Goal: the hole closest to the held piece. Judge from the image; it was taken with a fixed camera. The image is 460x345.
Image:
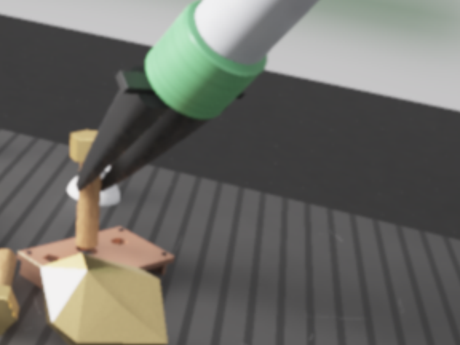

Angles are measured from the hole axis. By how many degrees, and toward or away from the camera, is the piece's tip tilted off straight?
4 degrees, toward the camera.
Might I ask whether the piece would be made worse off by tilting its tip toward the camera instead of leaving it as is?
Yes
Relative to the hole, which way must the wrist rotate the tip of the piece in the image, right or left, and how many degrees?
Left, 8 degrees
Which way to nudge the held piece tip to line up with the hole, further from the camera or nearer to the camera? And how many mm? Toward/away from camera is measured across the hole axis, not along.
Hard to tell from this view: probably between 11.0 mm nearer and 1.0 mm further. I'd look again from closer, or from another side.
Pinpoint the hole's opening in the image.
(86, 249)
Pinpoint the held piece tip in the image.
(86, 244)
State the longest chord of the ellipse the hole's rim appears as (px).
22 px
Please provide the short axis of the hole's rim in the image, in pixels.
9 px
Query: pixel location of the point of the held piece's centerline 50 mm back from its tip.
(90, 176)
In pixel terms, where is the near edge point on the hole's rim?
(85, 254)
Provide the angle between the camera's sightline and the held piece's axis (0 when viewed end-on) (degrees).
70 degrees
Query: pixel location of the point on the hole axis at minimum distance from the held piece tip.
(87, 245)
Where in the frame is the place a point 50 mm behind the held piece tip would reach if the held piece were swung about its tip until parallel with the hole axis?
(100, 179)
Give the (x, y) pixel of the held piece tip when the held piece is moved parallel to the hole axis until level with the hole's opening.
(86, 248)
